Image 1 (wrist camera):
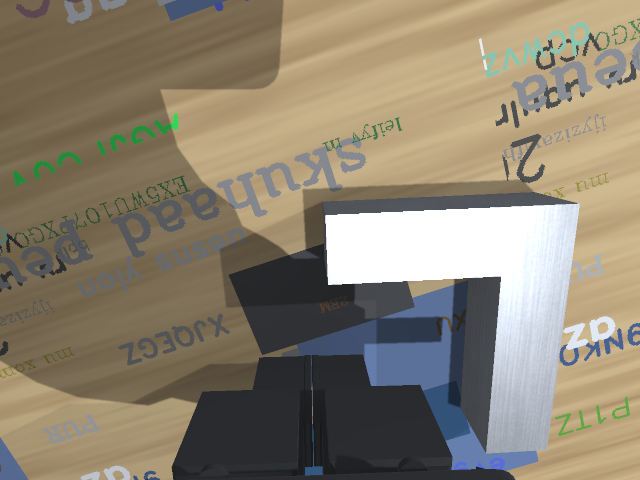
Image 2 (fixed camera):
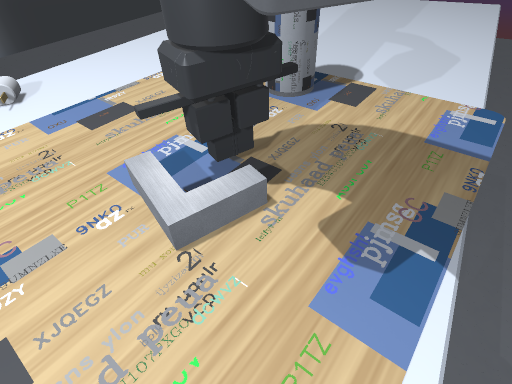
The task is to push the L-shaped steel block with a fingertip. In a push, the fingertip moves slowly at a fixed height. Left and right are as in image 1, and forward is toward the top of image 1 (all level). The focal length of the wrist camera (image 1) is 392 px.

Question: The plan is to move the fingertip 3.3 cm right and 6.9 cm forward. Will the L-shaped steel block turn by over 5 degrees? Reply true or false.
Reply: true

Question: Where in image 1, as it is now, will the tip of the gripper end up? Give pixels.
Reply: (435, 141)

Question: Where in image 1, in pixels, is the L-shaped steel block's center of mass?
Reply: (472, 291)

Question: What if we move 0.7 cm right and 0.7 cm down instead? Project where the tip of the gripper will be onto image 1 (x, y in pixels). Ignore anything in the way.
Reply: (331, 360)

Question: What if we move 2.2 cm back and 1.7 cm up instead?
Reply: (312, 479)

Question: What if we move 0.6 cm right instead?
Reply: (331, 373)

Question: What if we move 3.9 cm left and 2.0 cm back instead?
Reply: (190, 430)
